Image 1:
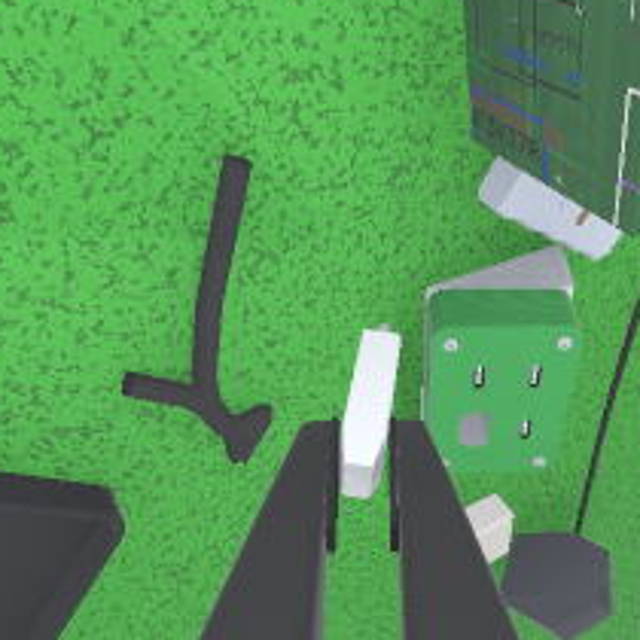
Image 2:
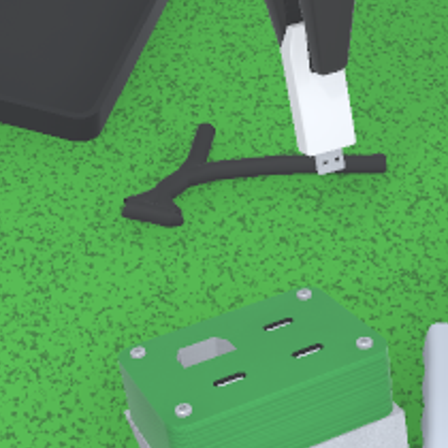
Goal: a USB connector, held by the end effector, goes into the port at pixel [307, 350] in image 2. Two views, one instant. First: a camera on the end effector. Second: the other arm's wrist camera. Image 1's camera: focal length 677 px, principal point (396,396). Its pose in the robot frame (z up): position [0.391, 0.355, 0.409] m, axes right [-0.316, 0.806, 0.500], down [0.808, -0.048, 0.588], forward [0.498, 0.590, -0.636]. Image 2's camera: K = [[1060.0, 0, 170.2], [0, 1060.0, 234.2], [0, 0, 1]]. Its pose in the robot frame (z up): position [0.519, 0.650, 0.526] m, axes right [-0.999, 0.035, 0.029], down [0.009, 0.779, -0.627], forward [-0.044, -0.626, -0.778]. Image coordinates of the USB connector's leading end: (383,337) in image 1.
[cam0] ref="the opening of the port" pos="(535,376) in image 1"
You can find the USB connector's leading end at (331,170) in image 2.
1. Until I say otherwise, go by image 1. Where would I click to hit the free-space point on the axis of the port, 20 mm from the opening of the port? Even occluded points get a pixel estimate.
(548,424)
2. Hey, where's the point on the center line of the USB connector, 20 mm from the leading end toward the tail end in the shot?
(372,395)
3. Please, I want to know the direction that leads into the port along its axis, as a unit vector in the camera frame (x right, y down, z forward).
[-0.02, -0.68, 0.73]
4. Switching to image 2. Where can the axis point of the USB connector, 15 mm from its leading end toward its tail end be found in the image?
(322,121)
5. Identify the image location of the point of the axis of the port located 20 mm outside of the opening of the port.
(298,281)
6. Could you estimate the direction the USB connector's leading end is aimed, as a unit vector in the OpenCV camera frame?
[0.21, 0.93, 0.30]
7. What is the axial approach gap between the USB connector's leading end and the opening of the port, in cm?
2.5
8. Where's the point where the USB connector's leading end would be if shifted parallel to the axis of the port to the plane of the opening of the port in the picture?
(340,248)
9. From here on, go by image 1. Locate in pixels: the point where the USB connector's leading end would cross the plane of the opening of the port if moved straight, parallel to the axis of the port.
(382,276)
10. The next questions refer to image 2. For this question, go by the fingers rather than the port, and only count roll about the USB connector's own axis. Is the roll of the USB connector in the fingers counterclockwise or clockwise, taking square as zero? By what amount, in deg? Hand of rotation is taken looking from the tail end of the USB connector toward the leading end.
Unclear from this view: somewhere between 27 deg clockwise and 2 deg counterclockwise. I'd look again from closer, or from another side.
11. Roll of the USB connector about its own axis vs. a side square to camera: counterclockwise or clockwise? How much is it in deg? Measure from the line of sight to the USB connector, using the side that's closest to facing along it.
Can't tell exactly from this view: probably between 16 deg counterclockwise and 46 deg counterclockwise. I'd look again from closer, or from another side.
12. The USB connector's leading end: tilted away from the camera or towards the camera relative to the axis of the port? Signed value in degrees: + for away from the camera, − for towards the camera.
-6
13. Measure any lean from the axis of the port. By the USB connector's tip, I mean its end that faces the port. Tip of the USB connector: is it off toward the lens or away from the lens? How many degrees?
Toward the lens, 6°
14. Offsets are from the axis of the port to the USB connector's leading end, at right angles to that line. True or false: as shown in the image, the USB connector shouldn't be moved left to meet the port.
False
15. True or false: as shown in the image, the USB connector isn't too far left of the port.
True
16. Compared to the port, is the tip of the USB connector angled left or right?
Right.
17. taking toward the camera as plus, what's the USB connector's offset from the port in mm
-56 mm
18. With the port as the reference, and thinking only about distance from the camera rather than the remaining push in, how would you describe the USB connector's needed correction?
Closer to the camera
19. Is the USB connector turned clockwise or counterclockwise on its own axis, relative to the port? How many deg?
Unclear from this view: somewhere between 27 deg clockwise and 2 deg counterclockwise. I'd look again from closer, or from another side.
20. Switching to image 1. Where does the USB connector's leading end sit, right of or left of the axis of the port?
Left
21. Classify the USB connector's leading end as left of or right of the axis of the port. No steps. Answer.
Left
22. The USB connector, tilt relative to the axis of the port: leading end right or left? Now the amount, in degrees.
7 deg right
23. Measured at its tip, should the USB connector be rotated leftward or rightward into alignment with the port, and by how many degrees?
Leftward, 7°
